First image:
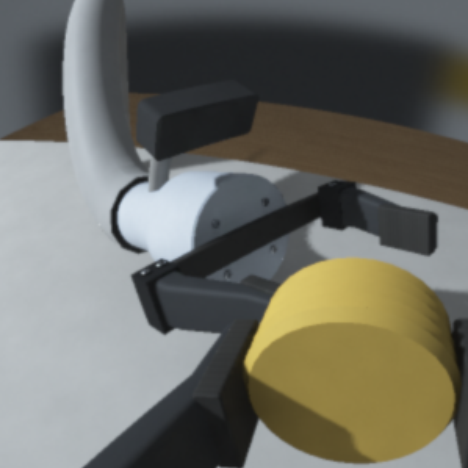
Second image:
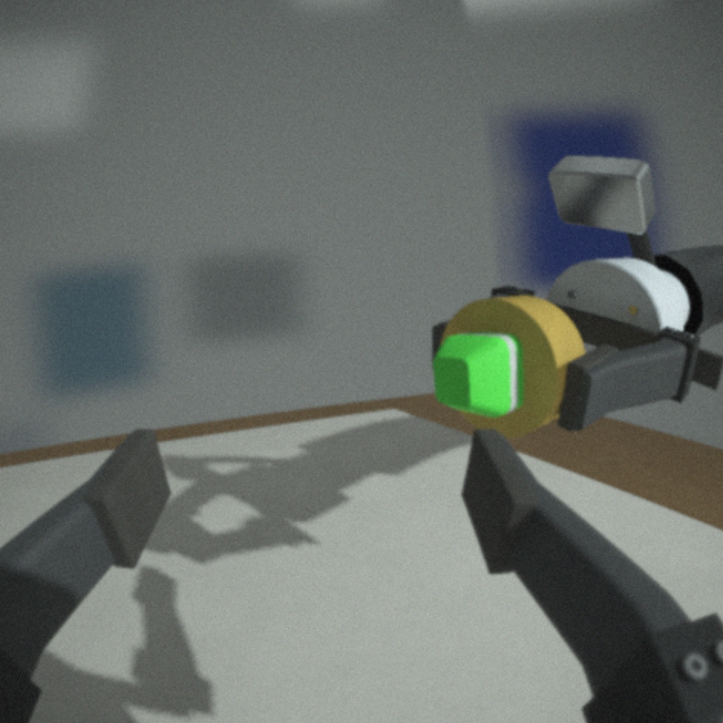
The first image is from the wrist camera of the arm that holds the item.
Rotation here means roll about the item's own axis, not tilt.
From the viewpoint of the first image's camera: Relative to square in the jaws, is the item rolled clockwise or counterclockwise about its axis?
Clockwise
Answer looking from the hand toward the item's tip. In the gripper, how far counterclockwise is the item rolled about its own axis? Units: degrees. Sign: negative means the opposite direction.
-11
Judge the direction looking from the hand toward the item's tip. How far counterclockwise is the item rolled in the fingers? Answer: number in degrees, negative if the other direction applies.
-11
